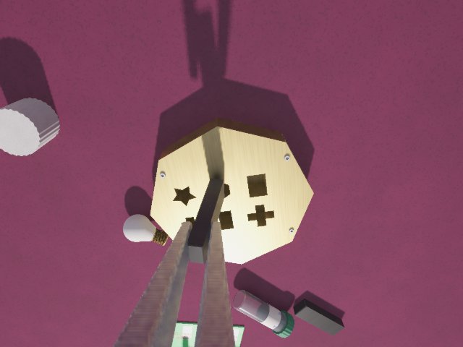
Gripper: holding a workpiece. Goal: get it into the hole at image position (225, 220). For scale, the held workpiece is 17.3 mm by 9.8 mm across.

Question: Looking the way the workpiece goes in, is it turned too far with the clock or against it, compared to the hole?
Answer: With it
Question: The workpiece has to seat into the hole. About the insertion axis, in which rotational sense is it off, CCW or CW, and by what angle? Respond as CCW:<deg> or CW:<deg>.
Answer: CW:8.3
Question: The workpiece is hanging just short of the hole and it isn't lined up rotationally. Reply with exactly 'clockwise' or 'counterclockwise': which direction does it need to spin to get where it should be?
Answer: counterclockwise
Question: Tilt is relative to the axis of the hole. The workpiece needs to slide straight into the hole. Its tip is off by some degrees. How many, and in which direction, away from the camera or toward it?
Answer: 11.9 degrees, toward the camera.
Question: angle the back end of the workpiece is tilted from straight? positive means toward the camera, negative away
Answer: -11.9°
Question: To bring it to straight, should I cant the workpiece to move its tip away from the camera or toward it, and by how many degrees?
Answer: Tip away from the camera, 11.9°
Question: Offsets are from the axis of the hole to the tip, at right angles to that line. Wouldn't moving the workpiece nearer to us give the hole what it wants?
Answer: No
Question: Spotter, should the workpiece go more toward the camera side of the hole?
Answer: No
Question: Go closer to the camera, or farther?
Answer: Farther.
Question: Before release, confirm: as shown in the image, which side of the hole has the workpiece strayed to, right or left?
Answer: Left
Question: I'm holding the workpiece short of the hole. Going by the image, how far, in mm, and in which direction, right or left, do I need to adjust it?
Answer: 6.4 mm, right
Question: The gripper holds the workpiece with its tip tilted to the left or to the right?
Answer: The tip is tilted to the right.
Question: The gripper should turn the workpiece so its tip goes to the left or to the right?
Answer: So the tip goes to the left.
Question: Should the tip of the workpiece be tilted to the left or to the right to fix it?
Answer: The tip should be tilted to the left.
